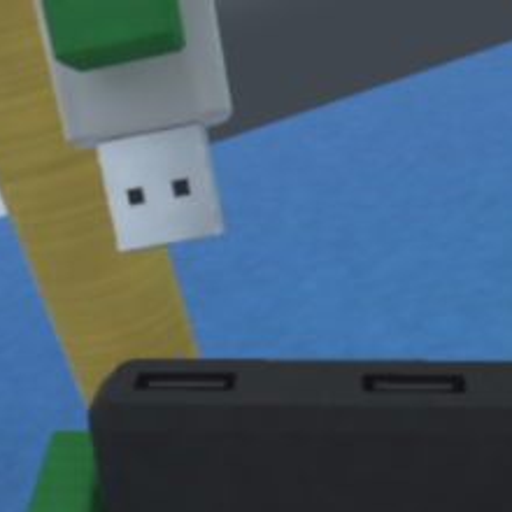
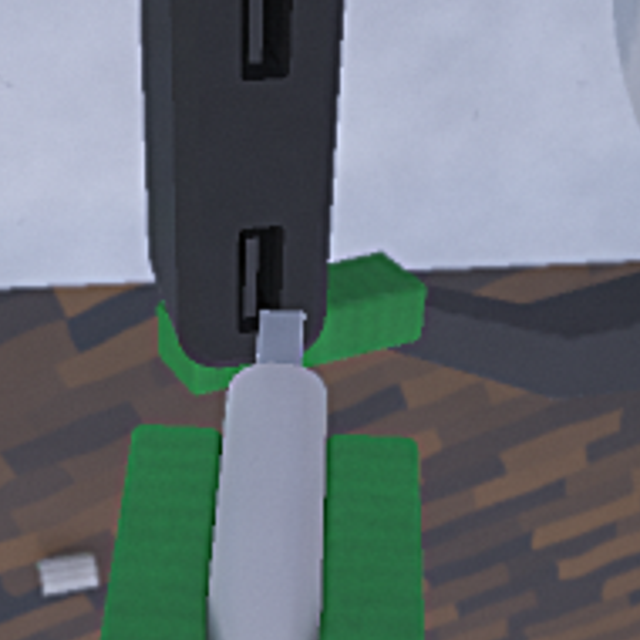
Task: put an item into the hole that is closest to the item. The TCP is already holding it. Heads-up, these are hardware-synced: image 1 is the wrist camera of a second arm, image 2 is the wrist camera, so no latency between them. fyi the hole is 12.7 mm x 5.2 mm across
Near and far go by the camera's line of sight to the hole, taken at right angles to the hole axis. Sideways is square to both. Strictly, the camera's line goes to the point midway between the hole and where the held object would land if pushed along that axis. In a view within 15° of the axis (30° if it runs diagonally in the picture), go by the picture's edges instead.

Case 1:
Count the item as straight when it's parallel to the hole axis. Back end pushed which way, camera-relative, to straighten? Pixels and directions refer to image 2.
Toward the camera.
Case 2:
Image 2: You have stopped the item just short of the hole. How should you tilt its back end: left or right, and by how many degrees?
Right, 18°
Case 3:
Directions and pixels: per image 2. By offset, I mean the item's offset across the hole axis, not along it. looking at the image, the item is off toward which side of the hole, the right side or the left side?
the left side
